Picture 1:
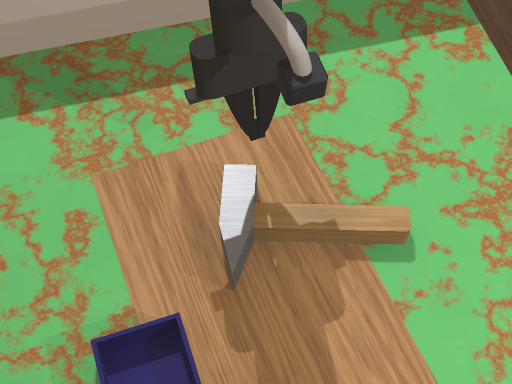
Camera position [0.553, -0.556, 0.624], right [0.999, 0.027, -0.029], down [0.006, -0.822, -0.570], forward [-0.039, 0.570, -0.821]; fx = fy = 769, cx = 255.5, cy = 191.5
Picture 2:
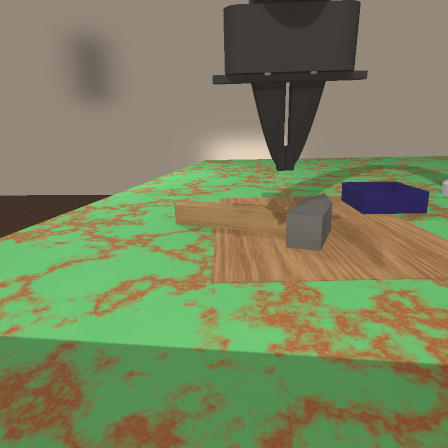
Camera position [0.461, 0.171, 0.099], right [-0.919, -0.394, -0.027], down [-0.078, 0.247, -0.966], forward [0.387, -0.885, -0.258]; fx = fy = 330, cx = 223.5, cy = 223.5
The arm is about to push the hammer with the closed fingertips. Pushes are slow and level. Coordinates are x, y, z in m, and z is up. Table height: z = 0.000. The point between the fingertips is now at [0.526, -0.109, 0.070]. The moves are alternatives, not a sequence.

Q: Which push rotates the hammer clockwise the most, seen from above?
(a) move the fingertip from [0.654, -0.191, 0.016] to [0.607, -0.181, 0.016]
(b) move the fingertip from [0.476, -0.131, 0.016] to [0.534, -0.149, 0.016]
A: (b)

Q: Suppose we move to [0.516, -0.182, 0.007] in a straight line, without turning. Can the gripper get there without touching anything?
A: No

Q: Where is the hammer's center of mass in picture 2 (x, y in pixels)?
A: [306, 219]

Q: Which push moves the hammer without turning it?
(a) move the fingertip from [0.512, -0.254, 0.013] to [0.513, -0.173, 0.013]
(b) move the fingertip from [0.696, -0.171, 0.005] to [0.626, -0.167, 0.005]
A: (b)
